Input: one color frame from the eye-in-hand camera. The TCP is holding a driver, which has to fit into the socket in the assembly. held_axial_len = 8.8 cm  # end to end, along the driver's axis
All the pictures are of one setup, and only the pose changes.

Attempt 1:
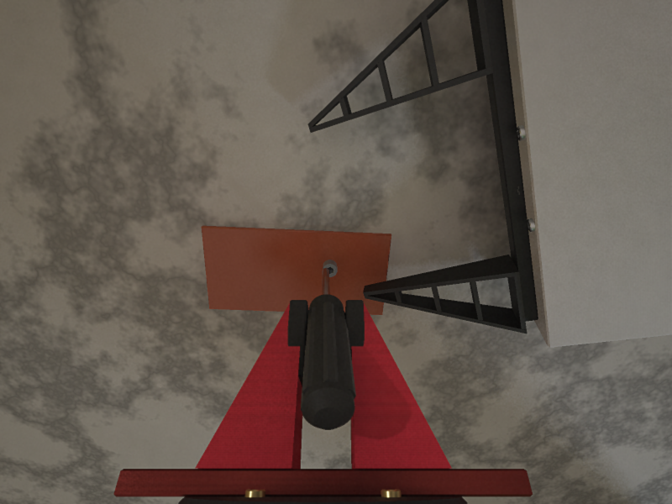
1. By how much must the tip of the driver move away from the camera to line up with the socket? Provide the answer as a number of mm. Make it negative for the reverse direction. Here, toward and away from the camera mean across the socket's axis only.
1.4
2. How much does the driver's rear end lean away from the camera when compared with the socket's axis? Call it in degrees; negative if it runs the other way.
-2
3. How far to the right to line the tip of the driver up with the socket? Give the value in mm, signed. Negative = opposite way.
2.1
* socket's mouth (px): x=329, y=270
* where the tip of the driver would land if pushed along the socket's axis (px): x=325, y=267

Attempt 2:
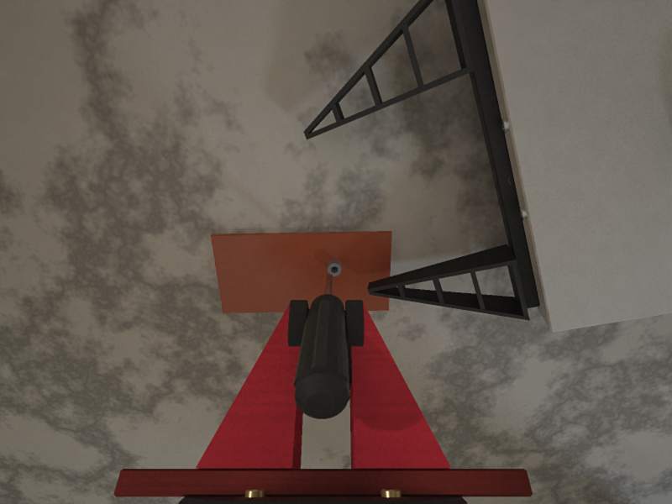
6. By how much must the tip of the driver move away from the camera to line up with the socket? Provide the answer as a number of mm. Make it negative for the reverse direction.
0.8
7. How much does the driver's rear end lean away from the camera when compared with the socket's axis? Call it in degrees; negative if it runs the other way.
-6
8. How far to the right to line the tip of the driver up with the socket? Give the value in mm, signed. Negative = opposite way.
2.3
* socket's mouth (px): x=334, y=269
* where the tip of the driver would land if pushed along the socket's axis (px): x=329, y=268

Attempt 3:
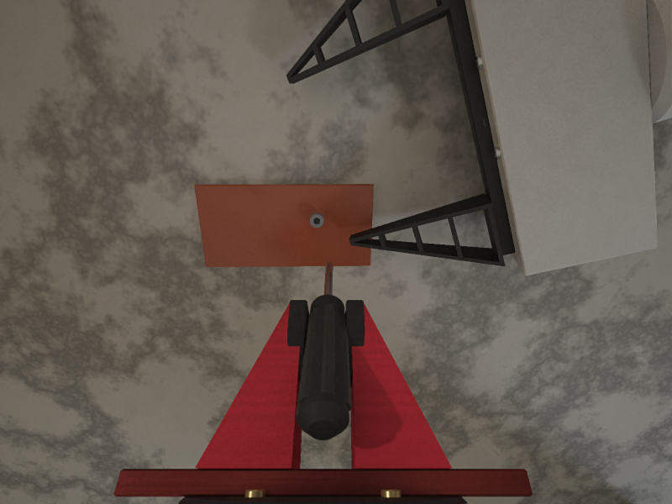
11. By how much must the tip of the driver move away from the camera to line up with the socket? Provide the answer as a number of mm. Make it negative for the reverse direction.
-15.1
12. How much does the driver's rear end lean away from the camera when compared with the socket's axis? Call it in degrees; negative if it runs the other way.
4
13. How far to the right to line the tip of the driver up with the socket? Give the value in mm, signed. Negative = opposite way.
-7.4
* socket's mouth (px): x=316, y=221
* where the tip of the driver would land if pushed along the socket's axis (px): x=329, y=249

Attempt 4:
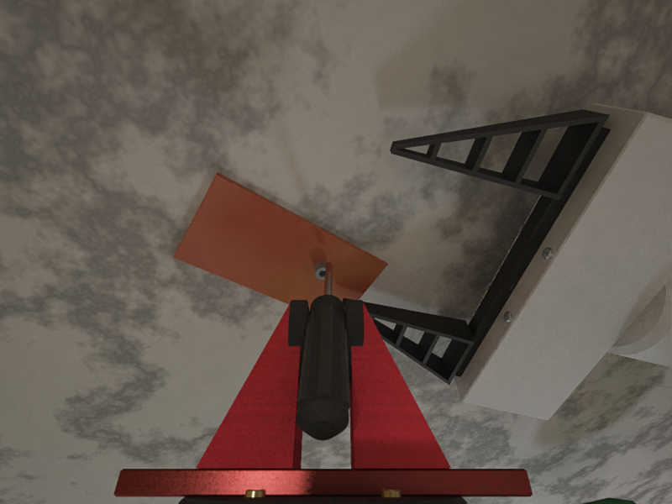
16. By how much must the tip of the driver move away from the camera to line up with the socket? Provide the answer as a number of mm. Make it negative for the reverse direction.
4.4
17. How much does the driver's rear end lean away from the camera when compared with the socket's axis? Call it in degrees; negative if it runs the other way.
-9
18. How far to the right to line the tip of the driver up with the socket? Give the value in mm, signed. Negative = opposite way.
-3.8
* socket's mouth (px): x=322, y=273
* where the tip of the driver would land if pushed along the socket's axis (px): x=329, y=264
